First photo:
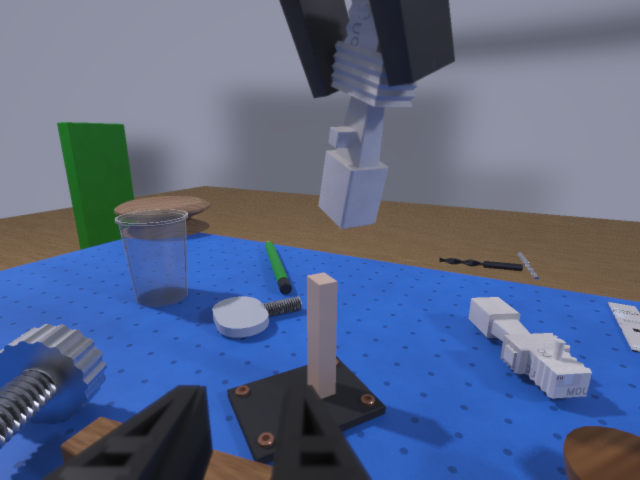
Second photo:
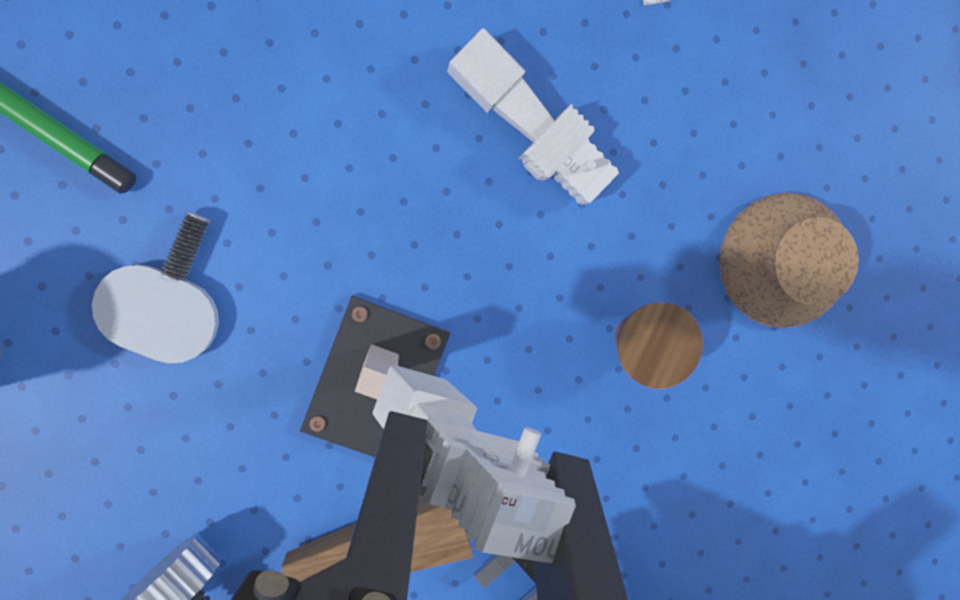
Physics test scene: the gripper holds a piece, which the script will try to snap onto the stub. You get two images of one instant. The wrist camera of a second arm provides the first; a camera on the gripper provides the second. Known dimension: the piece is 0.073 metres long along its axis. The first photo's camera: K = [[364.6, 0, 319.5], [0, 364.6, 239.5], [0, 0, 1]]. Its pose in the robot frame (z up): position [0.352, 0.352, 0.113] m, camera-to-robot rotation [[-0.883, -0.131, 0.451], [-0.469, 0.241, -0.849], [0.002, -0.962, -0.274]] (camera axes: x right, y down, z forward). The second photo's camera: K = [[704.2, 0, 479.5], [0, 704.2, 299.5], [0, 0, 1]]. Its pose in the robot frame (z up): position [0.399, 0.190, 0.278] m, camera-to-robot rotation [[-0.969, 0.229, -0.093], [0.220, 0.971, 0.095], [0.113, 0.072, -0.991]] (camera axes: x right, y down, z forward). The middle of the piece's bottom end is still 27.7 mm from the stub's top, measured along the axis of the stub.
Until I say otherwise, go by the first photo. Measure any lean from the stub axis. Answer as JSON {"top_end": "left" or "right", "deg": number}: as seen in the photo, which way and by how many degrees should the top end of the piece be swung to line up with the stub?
{"top_end": "left", "deg": 8}
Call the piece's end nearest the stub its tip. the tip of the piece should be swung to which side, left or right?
right
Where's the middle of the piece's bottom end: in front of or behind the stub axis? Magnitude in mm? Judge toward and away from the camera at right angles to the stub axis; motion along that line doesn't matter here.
in front, 5 mm
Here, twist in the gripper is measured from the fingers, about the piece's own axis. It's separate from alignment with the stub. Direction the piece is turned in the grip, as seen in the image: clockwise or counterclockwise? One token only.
clockwise
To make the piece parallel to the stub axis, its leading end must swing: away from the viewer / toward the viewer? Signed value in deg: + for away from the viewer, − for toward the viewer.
-17
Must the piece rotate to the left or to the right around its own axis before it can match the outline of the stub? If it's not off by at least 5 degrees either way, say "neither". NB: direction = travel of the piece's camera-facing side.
neither
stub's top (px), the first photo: (321, 278)
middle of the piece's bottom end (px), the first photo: (346, 214)
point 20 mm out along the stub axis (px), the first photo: (321, 230)
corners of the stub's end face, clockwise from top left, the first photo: (306, 275), (324, 272), (337, 281), (319, 285)
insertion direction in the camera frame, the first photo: [0.00, 0.96, 0.27]
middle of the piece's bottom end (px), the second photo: (410, 397)
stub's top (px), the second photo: (376, 385)
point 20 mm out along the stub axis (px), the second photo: (374, 398)
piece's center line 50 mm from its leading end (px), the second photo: (481, 474)
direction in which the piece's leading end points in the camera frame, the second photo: [-0.39, -0.21, 0.90]
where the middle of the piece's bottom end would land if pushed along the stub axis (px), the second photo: (409, 378)
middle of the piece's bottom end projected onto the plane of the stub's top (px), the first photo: (344, 283)
